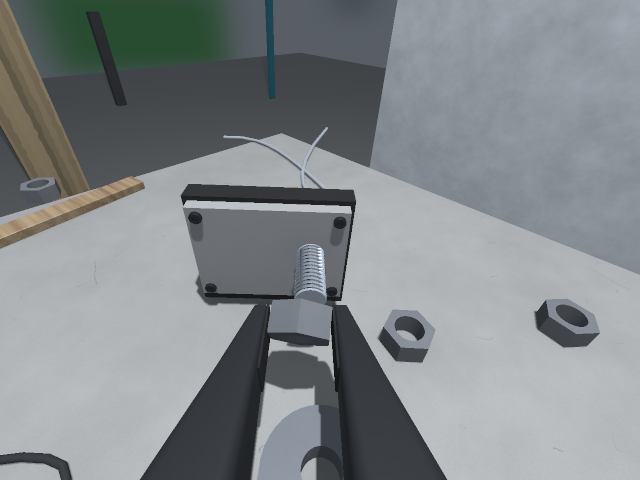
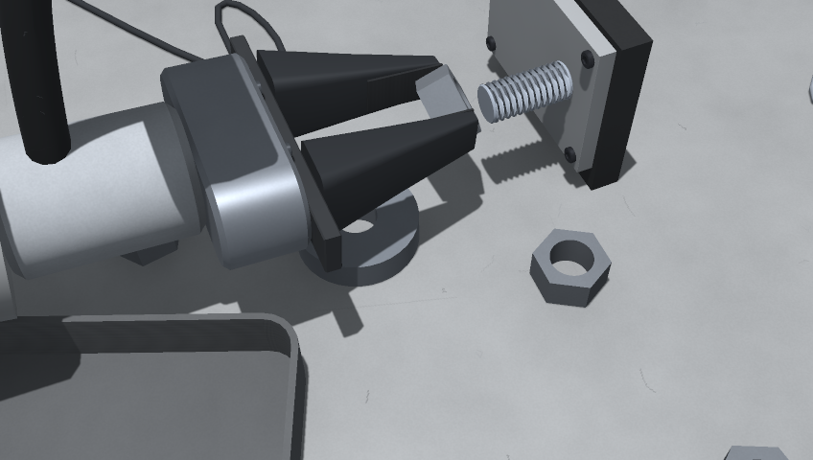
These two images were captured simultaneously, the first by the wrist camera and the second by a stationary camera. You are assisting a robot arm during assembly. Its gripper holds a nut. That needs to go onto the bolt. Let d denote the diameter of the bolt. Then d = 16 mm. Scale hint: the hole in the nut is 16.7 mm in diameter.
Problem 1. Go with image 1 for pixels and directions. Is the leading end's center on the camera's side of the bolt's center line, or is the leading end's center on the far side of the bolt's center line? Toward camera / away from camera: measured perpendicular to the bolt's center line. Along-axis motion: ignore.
camera's side
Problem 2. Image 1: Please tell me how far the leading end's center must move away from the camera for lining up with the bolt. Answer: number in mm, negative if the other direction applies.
+3.8
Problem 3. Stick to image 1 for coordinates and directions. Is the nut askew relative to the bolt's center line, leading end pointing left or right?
right
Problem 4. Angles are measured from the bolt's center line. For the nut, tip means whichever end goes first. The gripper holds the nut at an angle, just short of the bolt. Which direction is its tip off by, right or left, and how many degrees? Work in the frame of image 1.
Right, 6.5 degrees
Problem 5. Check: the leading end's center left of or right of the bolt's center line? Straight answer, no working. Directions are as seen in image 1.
left
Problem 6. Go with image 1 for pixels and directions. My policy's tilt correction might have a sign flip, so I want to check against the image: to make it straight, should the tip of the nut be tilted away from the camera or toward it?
The tip should be tilted away from the camera.
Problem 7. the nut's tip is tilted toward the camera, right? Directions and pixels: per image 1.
yes
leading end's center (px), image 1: (303, 308)
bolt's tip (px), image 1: (310, 300)
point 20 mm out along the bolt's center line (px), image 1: (310, 337)
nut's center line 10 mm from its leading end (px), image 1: (300, 330)
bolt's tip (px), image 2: (485, 104)
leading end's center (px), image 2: (464, 97)
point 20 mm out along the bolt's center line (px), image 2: (437, 119)
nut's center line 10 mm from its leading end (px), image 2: (440, 110)
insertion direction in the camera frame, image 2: [0.92, -0.32, 0.22]
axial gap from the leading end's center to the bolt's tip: 7.5 mm
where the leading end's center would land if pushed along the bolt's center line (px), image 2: (482, 91)
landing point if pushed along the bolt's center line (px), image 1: (303, 295)
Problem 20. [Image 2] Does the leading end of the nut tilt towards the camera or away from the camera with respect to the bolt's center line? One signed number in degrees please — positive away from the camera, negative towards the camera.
-22.7
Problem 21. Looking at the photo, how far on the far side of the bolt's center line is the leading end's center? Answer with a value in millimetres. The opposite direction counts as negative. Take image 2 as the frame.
-0.5
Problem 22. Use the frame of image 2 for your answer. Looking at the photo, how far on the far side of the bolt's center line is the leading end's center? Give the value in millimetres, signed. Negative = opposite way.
-0.5
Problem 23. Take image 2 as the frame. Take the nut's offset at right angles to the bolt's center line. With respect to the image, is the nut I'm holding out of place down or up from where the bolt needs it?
up
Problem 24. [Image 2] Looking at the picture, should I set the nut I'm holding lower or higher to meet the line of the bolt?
lower
